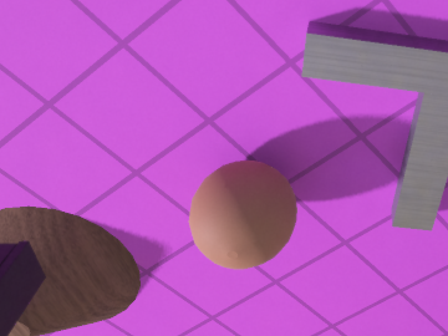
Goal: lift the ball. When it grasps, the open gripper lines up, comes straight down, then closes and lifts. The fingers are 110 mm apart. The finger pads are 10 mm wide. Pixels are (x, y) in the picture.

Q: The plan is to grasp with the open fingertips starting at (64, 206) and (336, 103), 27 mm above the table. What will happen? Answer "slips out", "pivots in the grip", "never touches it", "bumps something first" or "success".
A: never touches it
